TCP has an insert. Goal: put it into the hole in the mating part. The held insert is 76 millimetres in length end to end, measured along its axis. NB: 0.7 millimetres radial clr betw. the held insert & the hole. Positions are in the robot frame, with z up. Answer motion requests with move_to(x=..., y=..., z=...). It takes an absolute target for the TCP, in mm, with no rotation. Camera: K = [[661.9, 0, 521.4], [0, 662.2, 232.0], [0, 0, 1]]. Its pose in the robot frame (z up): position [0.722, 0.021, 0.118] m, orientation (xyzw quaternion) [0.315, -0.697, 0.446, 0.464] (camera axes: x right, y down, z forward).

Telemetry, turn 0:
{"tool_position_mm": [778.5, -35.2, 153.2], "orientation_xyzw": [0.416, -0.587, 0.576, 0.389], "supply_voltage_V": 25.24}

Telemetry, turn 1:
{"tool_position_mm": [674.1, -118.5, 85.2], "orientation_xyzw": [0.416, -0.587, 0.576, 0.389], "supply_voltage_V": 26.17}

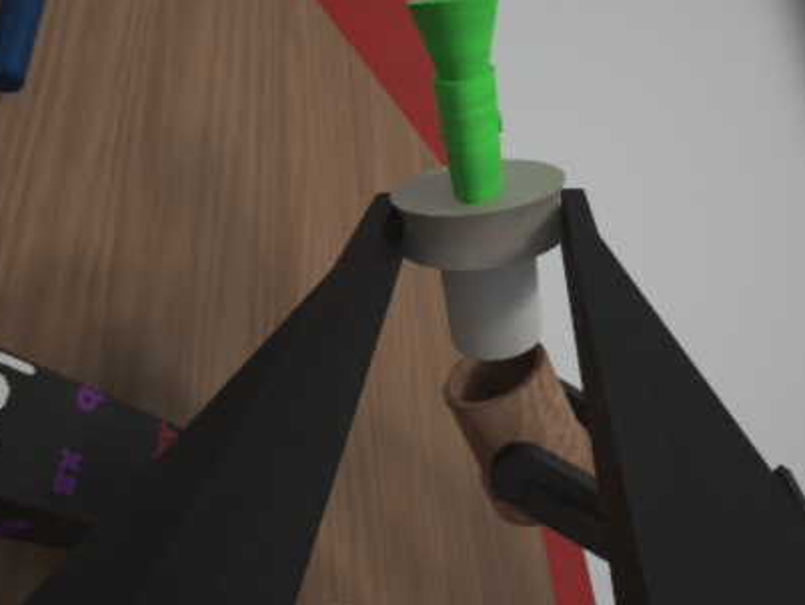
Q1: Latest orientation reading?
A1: [0.416, -0.587, 0.576, 0.389]
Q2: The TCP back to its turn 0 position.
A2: move_to(x=778.5, y=-35.2, z=153.2)
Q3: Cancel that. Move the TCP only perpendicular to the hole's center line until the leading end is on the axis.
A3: move_to(x=674.2, y=-120.8, z=80.0)
